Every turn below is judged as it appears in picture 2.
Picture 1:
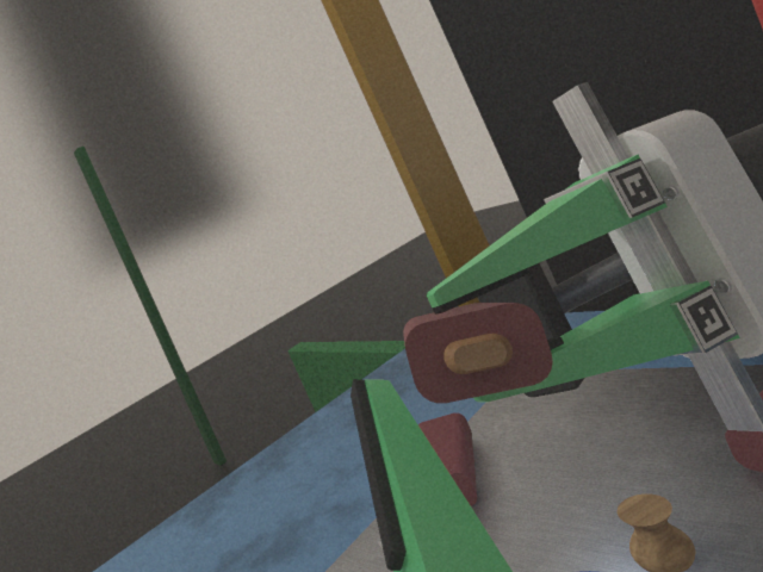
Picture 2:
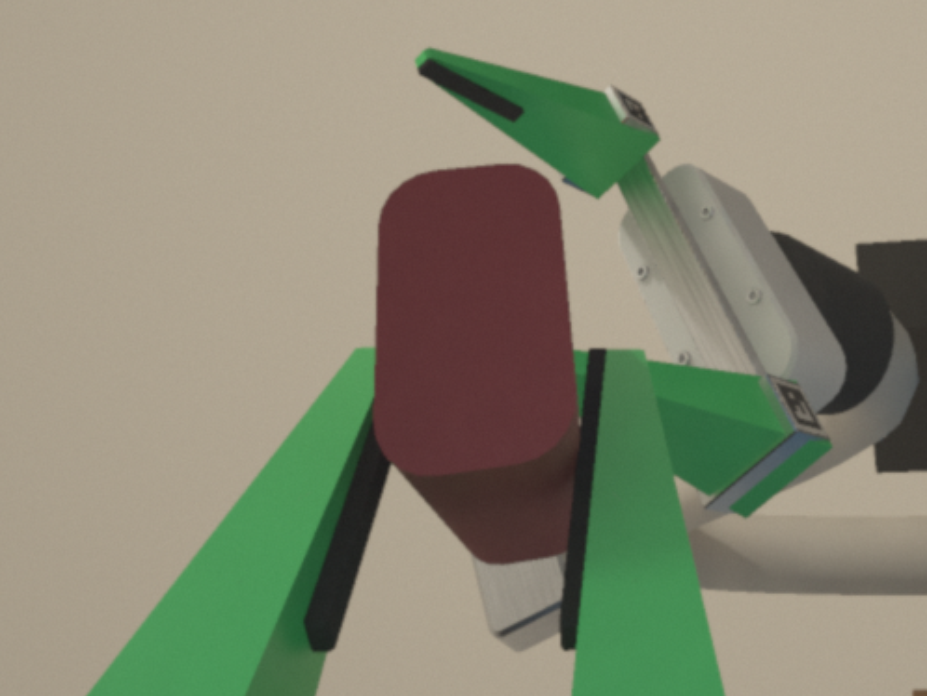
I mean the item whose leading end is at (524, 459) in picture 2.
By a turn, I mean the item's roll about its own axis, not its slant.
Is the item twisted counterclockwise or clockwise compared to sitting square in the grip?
counterclockwise

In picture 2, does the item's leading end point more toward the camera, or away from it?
away
